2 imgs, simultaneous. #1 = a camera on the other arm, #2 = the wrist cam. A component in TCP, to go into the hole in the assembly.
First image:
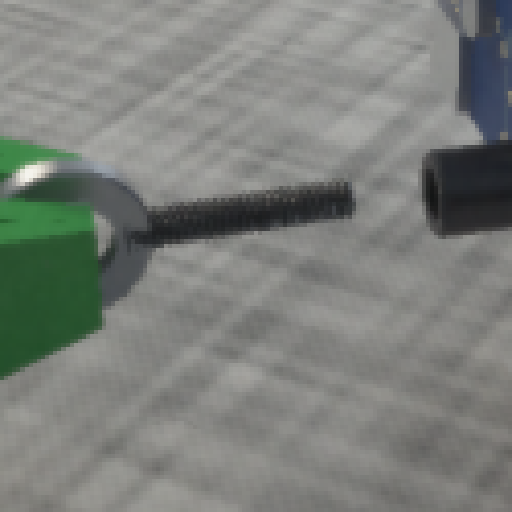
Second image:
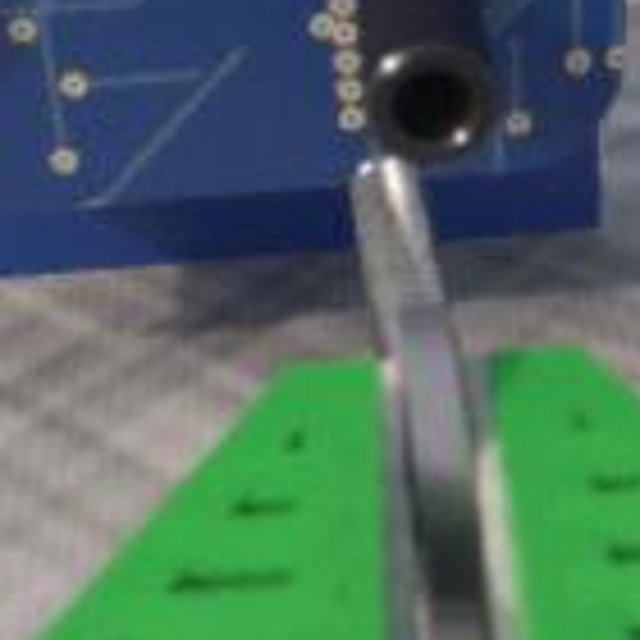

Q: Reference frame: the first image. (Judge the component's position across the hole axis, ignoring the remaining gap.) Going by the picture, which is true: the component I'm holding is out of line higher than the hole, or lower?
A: higher
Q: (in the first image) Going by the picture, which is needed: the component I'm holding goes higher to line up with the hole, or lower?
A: lower
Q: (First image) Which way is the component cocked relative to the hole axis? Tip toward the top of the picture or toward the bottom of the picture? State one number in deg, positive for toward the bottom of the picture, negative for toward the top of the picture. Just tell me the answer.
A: -1
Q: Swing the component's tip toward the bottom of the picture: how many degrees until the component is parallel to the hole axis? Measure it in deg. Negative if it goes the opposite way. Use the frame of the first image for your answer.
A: 1
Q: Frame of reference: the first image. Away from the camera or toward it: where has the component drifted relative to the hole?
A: Away from it
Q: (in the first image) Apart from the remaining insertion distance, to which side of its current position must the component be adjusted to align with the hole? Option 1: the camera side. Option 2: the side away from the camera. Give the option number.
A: 1
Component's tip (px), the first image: [350, 197]
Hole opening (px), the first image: [431, 194]
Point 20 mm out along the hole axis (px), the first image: [210, 223]
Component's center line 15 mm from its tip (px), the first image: [186, 222]
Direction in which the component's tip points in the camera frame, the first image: [0.95, -0.15, 0.28]
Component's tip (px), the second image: [387, 187]
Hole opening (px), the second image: [433, 109]
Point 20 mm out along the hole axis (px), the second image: [463, 296]
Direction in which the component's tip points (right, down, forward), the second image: [-0.08, -0.43, 0.90]
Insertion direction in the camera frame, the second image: [-0.04, -0.42, 0.91]
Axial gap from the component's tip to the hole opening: 6.7 mm
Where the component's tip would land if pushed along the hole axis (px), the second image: [381, 130]
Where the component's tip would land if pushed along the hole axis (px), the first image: [421, 187]
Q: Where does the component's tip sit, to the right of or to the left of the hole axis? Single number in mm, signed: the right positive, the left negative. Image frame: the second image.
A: -3.1
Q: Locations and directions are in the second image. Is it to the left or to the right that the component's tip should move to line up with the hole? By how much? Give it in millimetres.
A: Right, 3.1 mm
